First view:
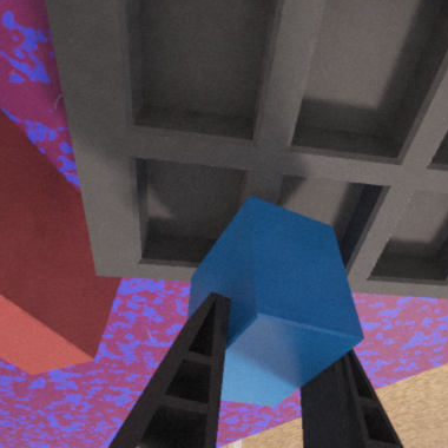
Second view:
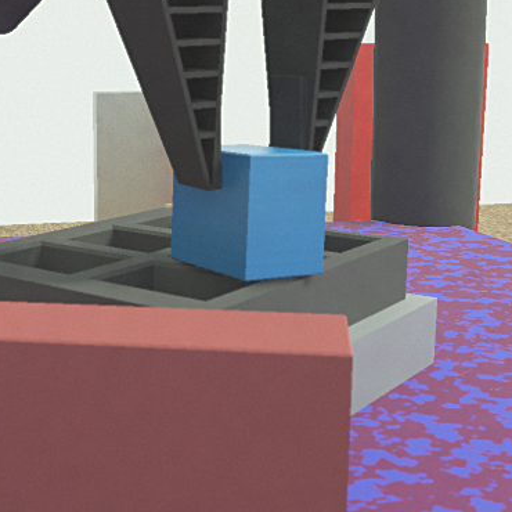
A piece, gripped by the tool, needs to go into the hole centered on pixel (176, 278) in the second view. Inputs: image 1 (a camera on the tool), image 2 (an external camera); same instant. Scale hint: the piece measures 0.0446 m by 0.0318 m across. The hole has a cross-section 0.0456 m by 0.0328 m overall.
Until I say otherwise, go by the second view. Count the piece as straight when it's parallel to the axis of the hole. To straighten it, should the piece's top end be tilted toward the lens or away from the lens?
Toward the lens, 2.3 degrees.
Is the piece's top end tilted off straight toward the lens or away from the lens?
Away from the lens, 2.3 degrees.
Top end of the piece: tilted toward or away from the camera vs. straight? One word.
away
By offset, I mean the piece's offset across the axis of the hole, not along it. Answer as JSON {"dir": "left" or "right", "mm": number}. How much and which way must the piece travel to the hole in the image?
{"dir": "left", "mm": 23}
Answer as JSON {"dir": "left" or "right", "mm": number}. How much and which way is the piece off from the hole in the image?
{"dir": "right", "mm": 23}
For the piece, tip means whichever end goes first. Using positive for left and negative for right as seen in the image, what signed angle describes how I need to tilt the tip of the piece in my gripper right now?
-1.5°
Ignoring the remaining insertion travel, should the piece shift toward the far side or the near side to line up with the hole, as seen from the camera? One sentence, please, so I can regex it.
It should shift toward the near side.
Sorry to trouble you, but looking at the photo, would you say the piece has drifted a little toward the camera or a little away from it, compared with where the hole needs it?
away
